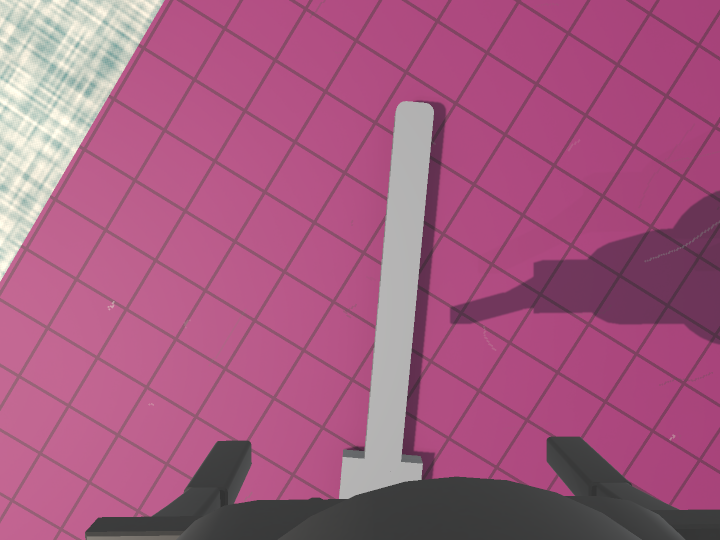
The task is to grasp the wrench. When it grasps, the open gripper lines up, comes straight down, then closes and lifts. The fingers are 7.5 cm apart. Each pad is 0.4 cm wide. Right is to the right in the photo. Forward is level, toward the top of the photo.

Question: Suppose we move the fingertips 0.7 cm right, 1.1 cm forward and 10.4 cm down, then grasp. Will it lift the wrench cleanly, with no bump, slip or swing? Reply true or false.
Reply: true
